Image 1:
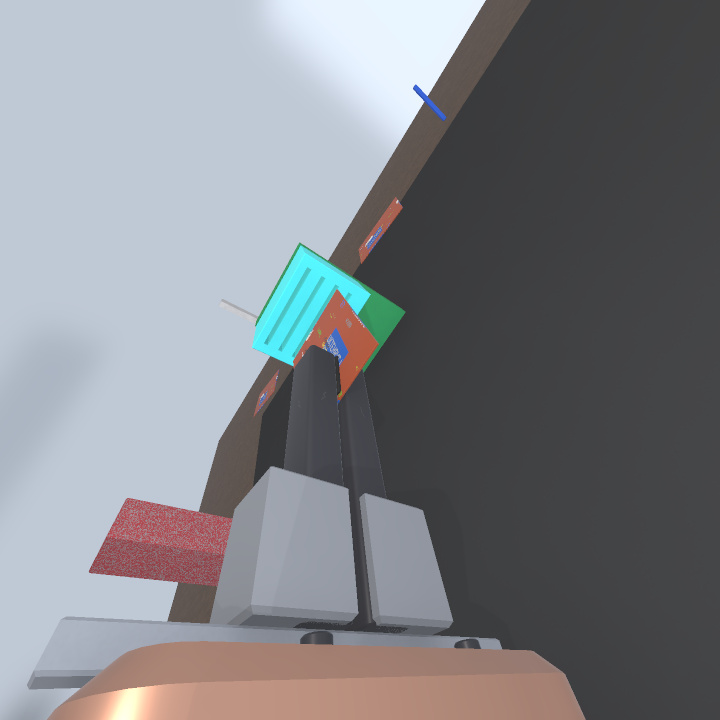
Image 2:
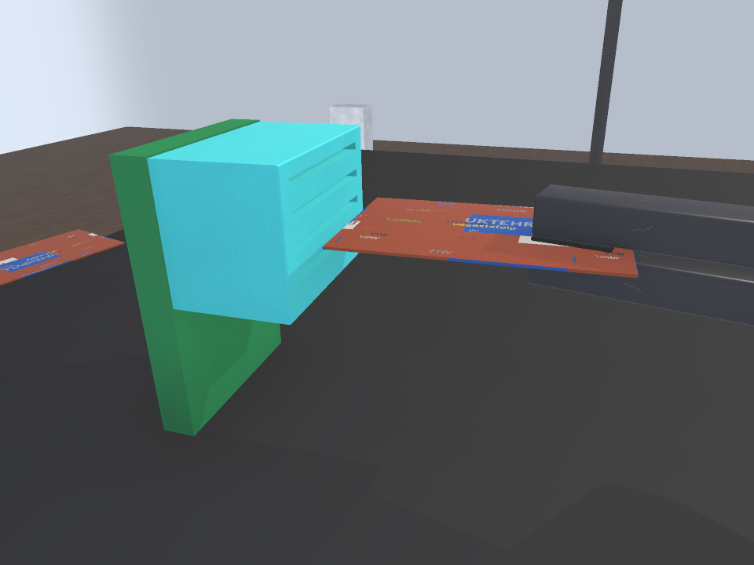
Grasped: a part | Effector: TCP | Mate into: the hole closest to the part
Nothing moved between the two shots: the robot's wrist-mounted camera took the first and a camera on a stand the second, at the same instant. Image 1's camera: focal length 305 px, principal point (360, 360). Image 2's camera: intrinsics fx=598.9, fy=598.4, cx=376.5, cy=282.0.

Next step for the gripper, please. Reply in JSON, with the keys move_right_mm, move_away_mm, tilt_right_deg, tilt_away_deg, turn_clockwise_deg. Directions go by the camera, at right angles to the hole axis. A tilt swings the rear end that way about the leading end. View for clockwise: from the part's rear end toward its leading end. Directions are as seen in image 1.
{"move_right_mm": 0.5, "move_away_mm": 0.6, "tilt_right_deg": 0, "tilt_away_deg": 0, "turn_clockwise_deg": 0}
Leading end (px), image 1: (314, 326)
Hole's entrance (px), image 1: (314, 322)
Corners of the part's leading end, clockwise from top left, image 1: (335, 290), (336, 291), (295, 359), (294, 359)
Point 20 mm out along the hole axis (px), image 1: (317, 333)
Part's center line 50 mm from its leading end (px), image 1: (325, 360)
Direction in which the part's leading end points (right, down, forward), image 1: [-0.23, -0.43, 0.87]
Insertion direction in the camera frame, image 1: [-0.23, -0.43, 0.87]
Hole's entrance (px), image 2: (329, 220)
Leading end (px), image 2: (352, 220)
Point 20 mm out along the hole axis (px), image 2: (386, 225)
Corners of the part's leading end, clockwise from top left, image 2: (323, 244), (375, 198), (375, 200), (324, 247)
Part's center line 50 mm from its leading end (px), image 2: (505, 231)
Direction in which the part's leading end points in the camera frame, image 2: [-0.96, -0.10, 0.28]
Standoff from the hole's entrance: 8 mm
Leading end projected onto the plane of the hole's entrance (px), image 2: (329, 218)
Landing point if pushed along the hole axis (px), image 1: (313, 322)
